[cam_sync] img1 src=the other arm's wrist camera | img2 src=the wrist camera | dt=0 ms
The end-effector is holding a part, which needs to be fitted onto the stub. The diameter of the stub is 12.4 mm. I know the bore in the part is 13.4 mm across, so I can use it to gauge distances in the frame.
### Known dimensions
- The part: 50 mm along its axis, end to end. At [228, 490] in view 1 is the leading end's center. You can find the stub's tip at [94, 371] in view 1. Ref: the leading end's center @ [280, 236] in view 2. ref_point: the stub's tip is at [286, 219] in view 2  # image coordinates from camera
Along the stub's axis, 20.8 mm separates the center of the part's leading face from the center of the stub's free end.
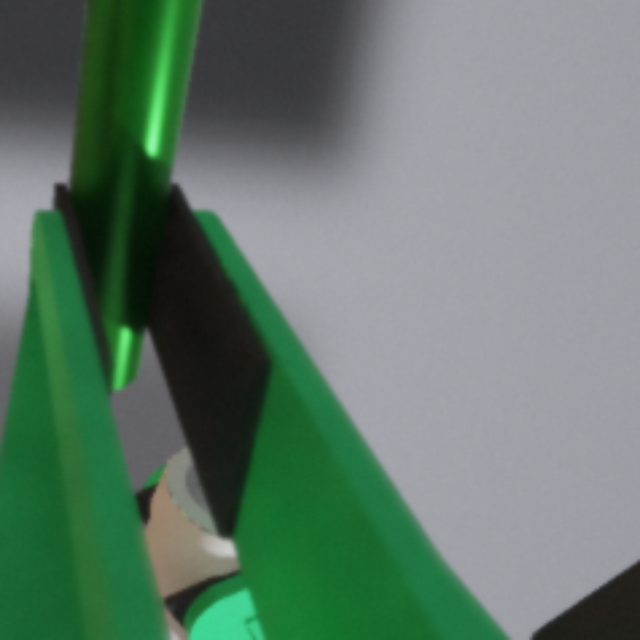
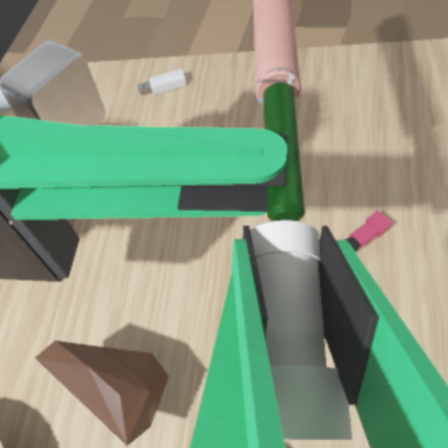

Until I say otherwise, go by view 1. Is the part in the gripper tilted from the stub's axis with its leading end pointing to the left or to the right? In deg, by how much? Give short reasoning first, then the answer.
Leading end at [228, 490]
30 mm back along its center line: [170, 606]
If it were straight, that would be at [195, 608]
The difference has a component of 25.5 px to the left
At about 6.11 px/mm, that's 25.5 / 6.11 = 4.2 mm
Its tail end leans asin(4.2 / 30) = 8° that way, so its leading end points to the right
Answer: 8° right
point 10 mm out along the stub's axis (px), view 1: [88, 422]
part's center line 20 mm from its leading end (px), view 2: [284, 310]
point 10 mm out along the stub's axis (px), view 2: [288, 245]
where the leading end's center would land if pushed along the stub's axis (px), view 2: [277, 175]
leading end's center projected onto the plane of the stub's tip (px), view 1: [255, 389]
